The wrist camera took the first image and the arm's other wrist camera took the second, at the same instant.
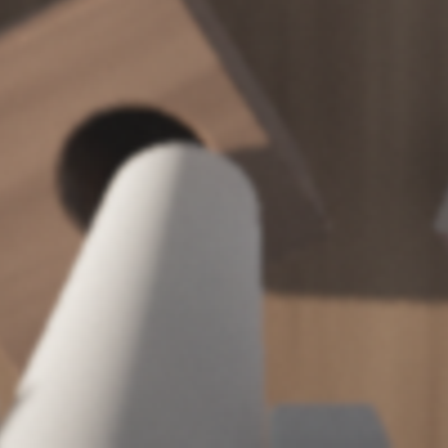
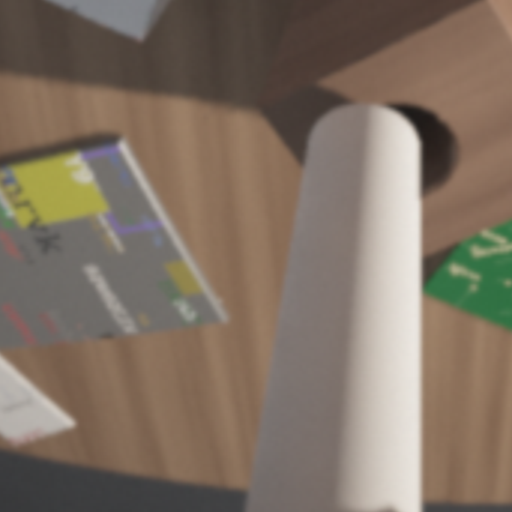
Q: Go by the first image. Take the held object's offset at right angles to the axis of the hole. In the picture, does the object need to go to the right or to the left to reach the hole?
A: It needs to go to the left.
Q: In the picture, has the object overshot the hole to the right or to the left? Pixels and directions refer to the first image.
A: It has overshot to the right.
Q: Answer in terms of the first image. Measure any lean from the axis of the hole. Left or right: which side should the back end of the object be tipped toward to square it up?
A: Right
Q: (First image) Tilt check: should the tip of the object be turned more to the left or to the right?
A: left
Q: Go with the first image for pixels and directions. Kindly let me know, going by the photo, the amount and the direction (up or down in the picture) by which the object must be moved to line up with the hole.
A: Up, 3.2 mm
